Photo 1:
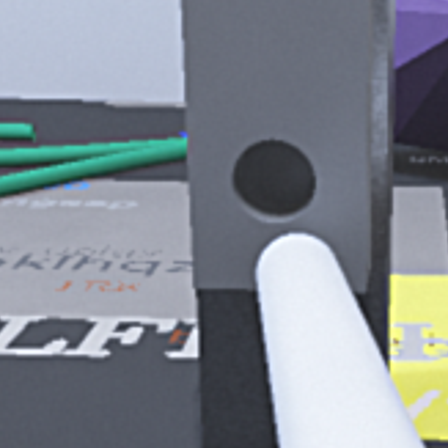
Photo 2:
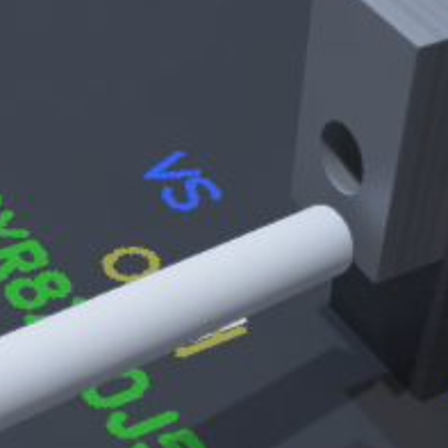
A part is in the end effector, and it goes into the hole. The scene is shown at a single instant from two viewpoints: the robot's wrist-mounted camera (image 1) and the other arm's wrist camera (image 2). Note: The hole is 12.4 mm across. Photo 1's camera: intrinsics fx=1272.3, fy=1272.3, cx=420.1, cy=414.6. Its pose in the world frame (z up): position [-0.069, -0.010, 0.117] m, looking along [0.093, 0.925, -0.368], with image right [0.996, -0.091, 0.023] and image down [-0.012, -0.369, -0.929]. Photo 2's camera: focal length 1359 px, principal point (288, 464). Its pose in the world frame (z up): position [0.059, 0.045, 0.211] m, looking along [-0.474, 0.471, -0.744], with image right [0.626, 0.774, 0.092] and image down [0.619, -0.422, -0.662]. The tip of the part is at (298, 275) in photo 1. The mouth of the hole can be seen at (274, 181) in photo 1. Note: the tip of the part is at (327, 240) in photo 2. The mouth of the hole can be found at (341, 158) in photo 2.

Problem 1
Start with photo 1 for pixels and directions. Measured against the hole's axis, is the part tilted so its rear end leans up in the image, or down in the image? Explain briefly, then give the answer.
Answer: Leading end at (298, 275)
50 mm back along its center line: (323, 360)
If it were straight, that would be at (252, 394)
The difference has a component of 31.3 px up in the image
At about 8.44 px/mm, that's 31.3 / 8.44 = 3.7 mm
Its rear end leans asin(3.7 / 50) = 4° that way, so its leading end points down in the image
=> up
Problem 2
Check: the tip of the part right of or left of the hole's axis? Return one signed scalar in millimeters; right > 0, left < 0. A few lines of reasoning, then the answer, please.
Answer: Leading end at (298, 275), hole at (274, 181)
Gap along the axis ≈ 3.5 mm
Pushed straight in, it lands at (300, 269)
Its miss has a component of 22.9 px right
Scale that way ≈ 6.7 px/mm
Offset = 22.9 / 6.7 = 3.4 mm
=> 3.4
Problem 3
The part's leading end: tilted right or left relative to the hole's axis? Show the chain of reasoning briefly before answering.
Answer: Leading end at (298, 275)
50 mm back along its center line: (323, 360)
If it were straight, that would be at (252, 394)
The difference has a component of 71.0 px right
At about 8.96 px/mm, that's 71.0 / 8.96 = 7.9 mm
Its rear end leans asin(7.9 / 50) = 9° that way, so its leading end points left
=> left
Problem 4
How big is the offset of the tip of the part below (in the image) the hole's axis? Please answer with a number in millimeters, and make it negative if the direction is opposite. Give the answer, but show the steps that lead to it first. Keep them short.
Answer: Leading end at (298, 275), hole at (274, 181)
Gap along the axis ≈ 3.5 mm
Pushed straight in, it lands at (300, 269)
Its miss has a component of 87.4 px down in the image
Scale that way ≈ 6.61 px/mm
Offset = 87.4 / 6.61 = 13.2 mm
=> 13.2
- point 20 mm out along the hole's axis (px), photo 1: (256, 211)
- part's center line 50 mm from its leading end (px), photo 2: (87, 345)
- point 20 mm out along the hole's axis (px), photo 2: (237, 191)
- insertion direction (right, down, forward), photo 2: [0.83, -0.36, 0.42]
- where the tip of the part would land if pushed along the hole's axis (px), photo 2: (344, 234)
